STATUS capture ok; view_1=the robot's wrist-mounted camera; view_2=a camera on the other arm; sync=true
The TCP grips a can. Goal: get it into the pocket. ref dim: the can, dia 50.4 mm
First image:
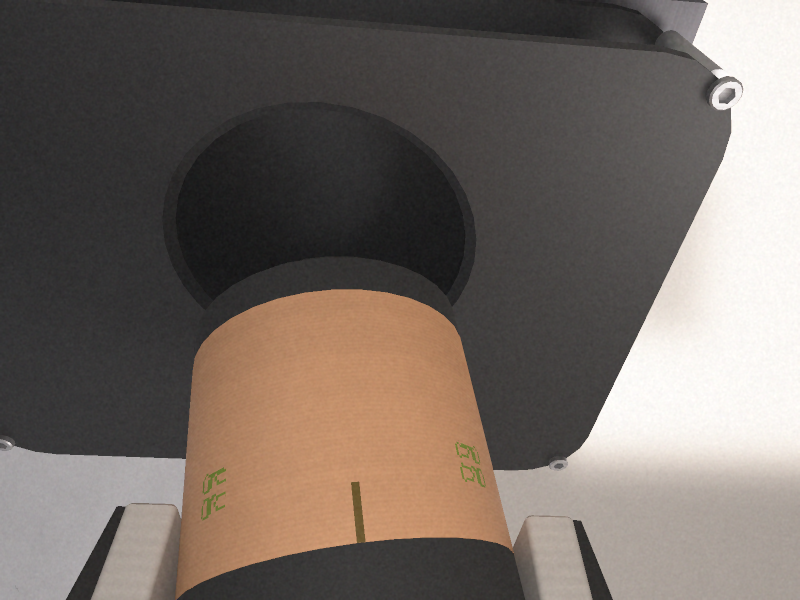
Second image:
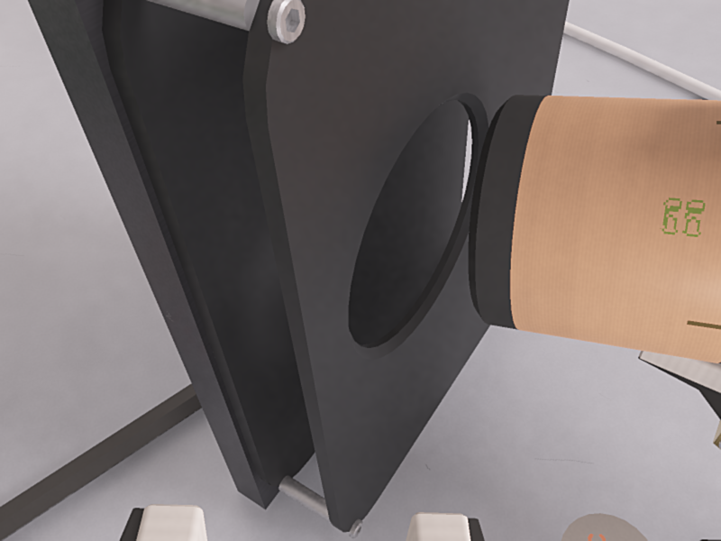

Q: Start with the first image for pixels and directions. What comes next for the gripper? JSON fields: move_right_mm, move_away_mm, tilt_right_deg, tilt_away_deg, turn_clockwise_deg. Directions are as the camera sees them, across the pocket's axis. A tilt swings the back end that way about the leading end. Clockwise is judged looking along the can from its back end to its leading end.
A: {"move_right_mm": -3.6, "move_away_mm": -11.3, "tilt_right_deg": -10, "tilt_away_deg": -11, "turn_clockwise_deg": 0}
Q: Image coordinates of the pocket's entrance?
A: (322, 252)
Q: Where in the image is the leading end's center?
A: (329, 333)
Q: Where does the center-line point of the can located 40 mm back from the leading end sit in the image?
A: (347, 540)
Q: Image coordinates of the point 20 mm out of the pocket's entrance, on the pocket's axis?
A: (311, 319)
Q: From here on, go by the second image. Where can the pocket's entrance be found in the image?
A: (426, 232)
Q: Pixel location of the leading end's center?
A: (496, 211)
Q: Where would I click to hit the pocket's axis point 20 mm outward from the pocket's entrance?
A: (509, 265)
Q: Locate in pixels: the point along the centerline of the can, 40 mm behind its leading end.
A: (695, 231)
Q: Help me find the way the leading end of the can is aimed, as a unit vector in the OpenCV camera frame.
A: [-0.91, -0.13, 0.39]
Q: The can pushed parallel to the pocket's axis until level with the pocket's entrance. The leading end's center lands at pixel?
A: (451, 194)
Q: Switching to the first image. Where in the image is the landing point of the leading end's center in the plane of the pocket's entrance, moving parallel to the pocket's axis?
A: (333, 296)
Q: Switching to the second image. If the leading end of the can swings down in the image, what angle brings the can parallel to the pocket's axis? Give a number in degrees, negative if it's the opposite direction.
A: -14
